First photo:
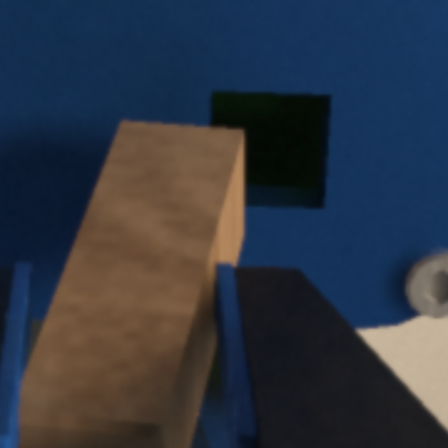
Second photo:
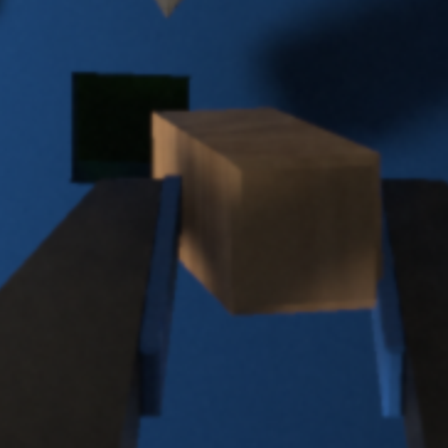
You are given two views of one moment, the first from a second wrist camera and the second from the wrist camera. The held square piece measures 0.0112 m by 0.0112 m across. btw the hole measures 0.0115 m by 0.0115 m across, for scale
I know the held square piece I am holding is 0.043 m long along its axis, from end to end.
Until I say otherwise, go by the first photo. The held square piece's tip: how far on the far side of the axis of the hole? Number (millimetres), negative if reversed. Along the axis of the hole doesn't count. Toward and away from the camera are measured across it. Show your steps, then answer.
The first photo: tip at (184, 174), hole at (268, 150)
The second photo: tip at (212, 169), hole at (130, 129)
Let g be the gap along the axis, d the offset away from the first photo's camera, and s the offset to the right in the first photo
s ≈ -8.1 mm
In the first photo it looks 0.4 mm out along the axis: 0.3 g + 0.95 d + 0.07 s = 0.4
In the second photo it looks 2.1 mm out along the axis: 0.34 g - 0.87 d + 0.35 s = 2.1
Solving: g = 9.5 mm, d = -2.0 mm
Answer: -2.0

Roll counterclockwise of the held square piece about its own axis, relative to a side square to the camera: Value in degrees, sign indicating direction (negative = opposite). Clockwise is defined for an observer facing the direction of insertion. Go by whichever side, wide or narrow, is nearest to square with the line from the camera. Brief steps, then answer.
Across its tip, its midline runs from (132, 170) to (237, 178)
Square to the camera, that would run from (133, 158) to (235, 190)
So it's rolled about 15° counterclockwise
Answer: 15

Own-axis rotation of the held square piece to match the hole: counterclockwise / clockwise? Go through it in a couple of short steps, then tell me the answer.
Across its tip, its midline runs from (132, 170) to (237, 178)
Matched to the hole, that would run from (132, 168) to (237, 180)
So it's rolled about 2° counterclockwise
Answer: Clockwise

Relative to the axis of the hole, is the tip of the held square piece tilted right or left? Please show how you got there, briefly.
Tip at (184, 174)
30 mm back along its center line: (122, 372)
If it were straight, that would be at (195, 294)
The difference has a component of 87.1 px left
At about 12.81 px/mm, that's 87.1 / 12.81 = 6.8 mm
Its back end leans asin(6.8 / 30) = 13° that way, so its tip points right
Answer: Right

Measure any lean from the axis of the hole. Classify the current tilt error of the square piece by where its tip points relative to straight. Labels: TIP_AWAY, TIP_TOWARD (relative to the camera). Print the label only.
TIP_TOWARD

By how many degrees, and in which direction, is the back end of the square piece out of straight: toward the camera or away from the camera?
12°, away from the camera

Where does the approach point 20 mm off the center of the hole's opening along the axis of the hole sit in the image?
(284, 218)

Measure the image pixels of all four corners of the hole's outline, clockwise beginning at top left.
(211, 90), (331, 94), (324, 209), (205, 205)

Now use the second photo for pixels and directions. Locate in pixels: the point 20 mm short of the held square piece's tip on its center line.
(250, 195)

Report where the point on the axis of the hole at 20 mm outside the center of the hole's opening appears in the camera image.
(114, 204)

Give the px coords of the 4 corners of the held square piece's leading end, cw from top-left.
(159, 119), (262, 115), (264, 219), (162, 224)

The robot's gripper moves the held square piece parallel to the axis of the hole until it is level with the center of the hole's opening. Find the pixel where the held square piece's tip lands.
(215, 135)

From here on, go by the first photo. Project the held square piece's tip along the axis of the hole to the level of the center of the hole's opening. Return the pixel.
(181, 144)

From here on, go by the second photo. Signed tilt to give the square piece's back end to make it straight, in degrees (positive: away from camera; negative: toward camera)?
+15°

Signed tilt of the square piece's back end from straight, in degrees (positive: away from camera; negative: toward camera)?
-15°
